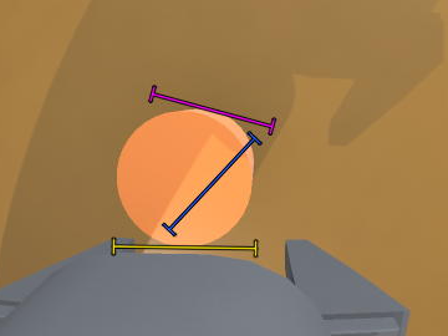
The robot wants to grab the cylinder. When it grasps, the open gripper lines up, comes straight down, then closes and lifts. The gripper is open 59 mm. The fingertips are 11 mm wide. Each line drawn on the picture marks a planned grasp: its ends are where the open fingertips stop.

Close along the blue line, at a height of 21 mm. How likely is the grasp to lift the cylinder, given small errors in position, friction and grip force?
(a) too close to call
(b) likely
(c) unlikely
b
